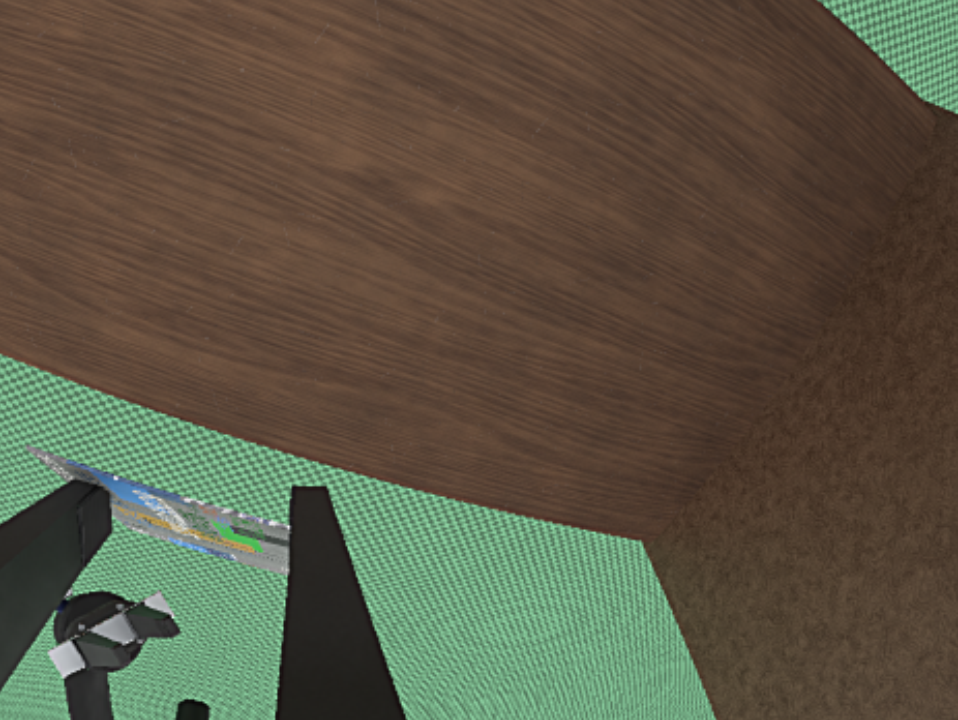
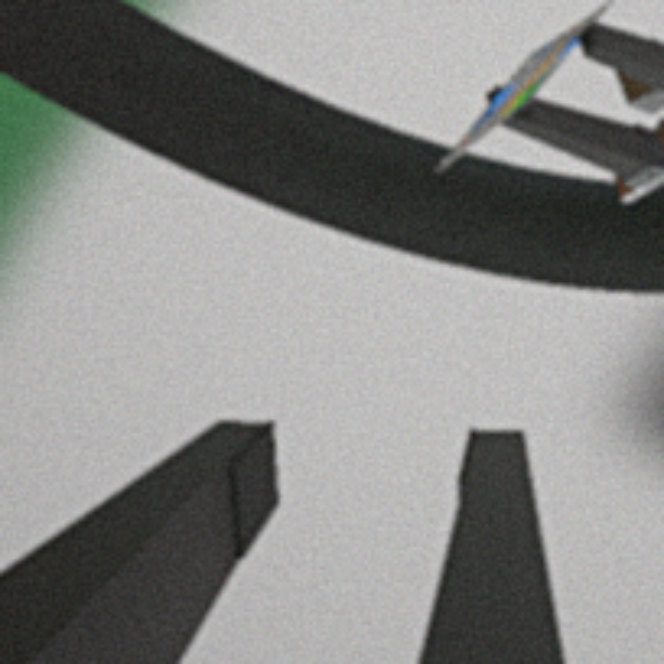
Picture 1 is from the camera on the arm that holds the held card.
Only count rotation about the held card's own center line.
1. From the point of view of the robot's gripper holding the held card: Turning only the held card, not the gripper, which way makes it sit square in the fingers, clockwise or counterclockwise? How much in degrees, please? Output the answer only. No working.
Counterclockwise, 14°

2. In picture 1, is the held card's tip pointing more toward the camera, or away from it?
Away
